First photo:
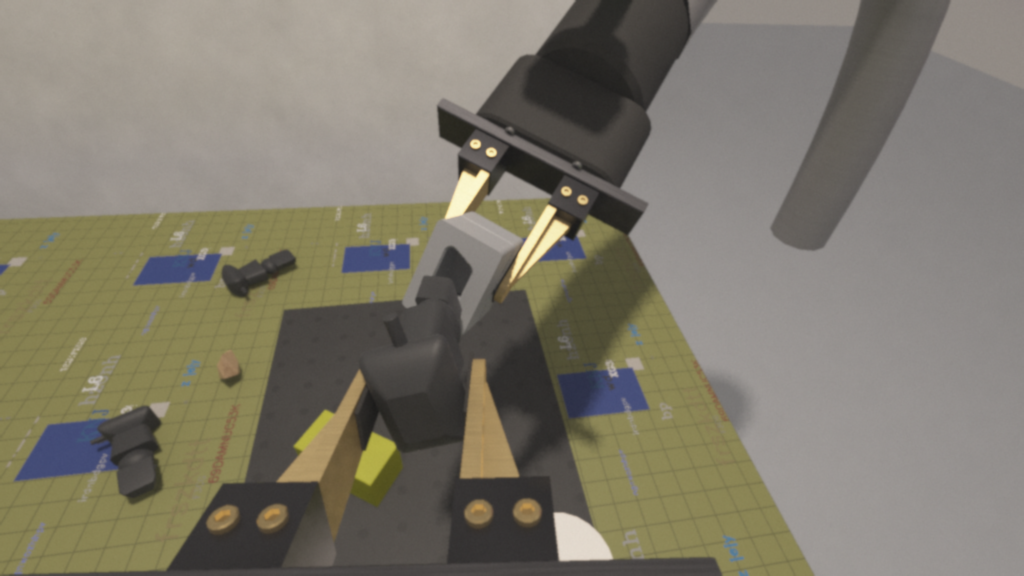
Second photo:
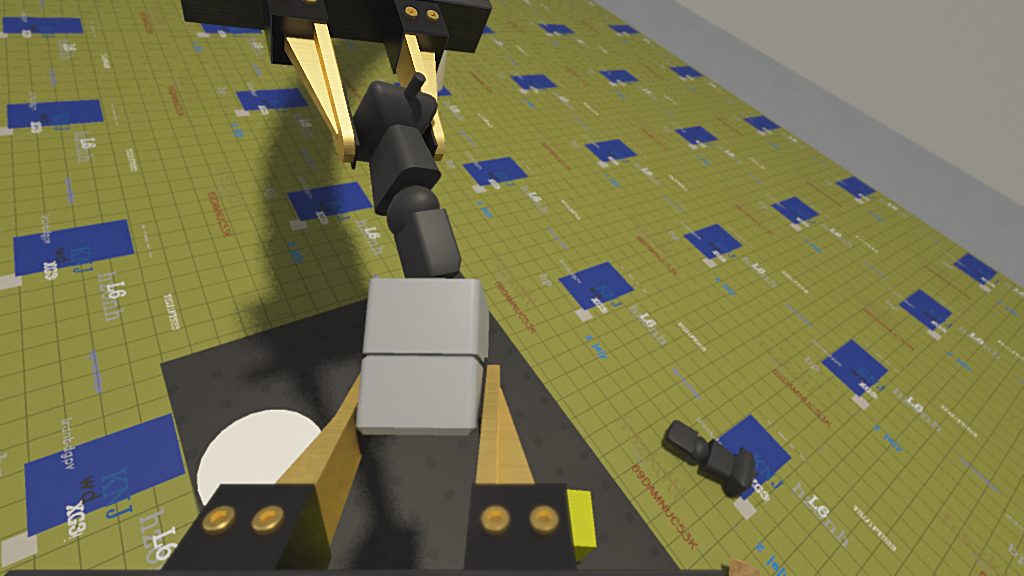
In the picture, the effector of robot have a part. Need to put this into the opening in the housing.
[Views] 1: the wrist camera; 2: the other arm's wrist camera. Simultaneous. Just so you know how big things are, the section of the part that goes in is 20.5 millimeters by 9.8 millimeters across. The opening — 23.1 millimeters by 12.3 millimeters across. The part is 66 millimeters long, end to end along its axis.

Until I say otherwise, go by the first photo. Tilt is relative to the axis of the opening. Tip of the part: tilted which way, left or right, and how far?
15° to the left

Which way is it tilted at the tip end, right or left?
left

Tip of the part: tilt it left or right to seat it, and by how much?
Right by 15°

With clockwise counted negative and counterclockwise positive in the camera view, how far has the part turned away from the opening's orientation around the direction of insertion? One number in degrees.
+39°

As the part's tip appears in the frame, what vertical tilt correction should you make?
Tip tilted down

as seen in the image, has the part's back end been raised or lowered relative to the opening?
it's been lowered.

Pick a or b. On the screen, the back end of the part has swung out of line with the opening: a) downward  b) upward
a

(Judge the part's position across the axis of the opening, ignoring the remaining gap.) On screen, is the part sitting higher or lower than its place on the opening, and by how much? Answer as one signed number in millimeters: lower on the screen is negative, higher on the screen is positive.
-4.2 mm

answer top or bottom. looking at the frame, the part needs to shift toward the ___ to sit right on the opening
top

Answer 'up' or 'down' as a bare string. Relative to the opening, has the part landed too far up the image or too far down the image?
down
